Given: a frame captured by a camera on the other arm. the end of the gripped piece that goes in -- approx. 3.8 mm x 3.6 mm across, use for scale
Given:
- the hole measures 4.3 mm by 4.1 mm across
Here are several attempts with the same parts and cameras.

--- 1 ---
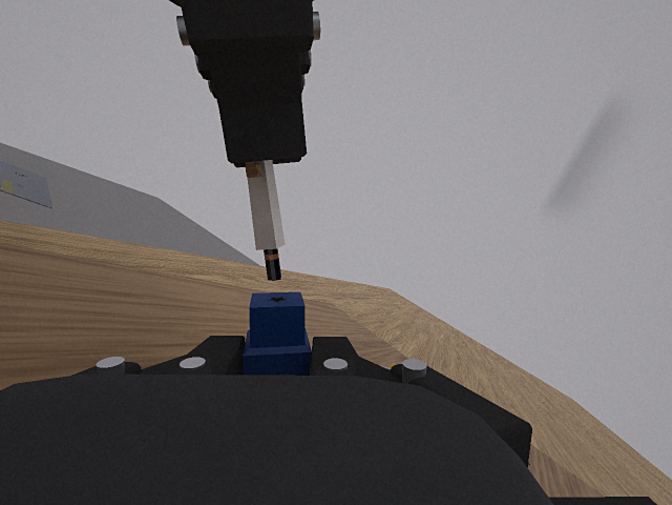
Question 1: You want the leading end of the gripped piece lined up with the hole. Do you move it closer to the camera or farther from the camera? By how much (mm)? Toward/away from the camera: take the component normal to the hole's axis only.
6.7 mm closer
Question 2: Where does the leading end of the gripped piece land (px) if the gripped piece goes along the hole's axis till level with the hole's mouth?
(275, 292)
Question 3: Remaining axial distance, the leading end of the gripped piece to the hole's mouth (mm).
3.5 mm

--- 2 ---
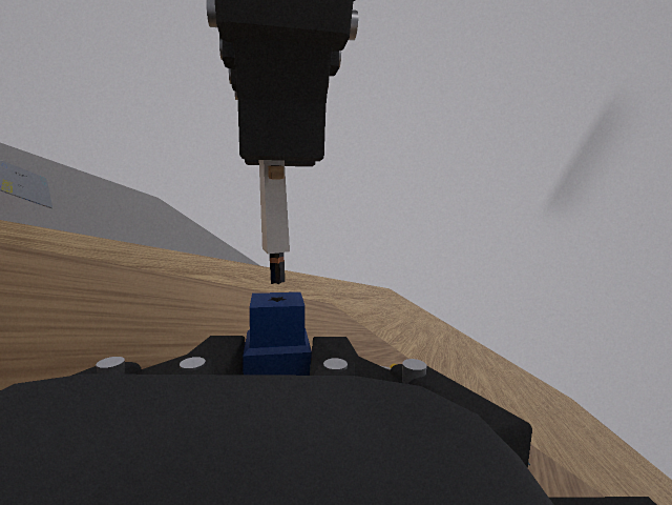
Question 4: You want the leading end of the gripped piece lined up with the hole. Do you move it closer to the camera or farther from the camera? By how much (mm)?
5.0 mm closer
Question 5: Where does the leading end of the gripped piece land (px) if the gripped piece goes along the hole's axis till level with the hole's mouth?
(277, 293)
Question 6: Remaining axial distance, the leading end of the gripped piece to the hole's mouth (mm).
3.1 mm

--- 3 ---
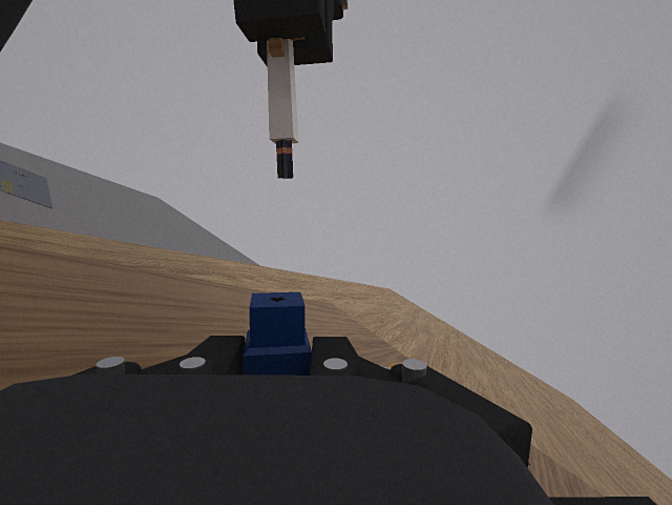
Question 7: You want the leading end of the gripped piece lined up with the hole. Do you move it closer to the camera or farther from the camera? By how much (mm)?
0.1 mm closer
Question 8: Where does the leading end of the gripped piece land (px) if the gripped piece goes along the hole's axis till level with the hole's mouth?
(286, 298)
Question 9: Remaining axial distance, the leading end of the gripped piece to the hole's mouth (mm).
29.5 mm
